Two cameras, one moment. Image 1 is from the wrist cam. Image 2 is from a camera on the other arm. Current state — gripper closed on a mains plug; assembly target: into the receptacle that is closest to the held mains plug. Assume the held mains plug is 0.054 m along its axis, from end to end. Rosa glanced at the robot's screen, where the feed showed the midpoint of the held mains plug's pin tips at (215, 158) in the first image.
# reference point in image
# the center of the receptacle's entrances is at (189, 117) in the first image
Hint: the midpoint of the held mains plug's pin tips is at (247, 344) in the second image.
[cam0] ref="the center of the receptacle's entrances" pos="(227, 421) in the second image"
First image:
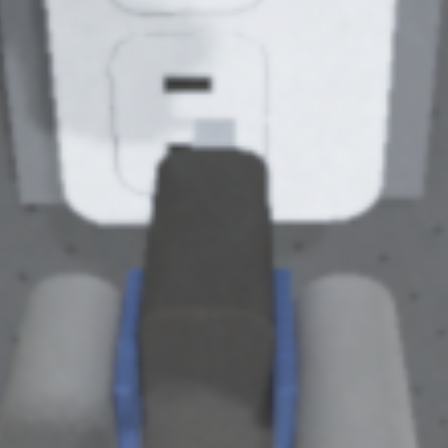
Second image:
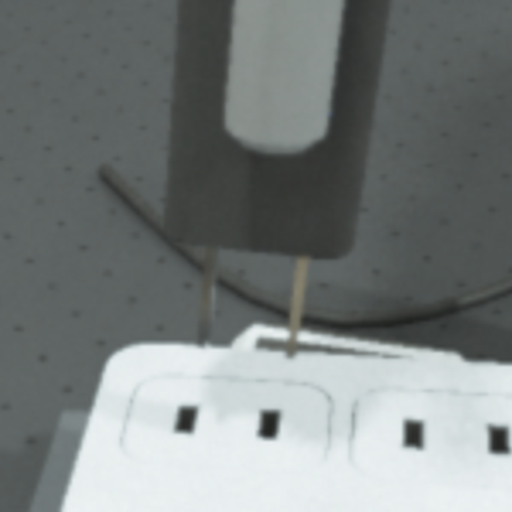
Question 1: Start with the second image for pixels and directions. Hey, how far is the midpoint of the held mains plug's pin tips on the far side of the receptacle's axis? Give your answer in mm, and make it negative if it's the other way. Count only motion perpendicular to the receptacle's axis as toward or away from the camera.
-4.3

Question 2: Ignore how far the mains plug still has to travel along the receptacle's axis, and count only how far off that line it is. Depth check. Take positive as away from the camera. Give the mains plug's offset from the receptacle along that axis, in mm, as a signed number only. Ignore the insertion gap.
-4.3

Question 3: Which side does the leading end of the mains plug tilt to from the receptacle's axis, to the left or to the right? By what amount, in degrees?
left, 4°
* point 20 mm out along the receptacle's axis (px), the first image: (188, 190)
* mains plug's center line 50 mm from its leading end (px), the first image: (207, 378)
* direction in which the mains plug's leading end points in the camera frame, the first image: [0.00, -0.51, 0.86]
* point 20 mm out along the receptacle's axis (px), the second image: (230, 306)
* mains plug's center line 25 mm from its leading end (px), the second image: (265, 180)
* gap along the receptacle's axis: 16.2 mm
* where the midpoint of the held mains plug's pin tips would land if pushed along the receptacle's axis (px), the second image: (244, 438)
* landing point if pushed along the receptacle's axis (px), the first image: (214, 101)
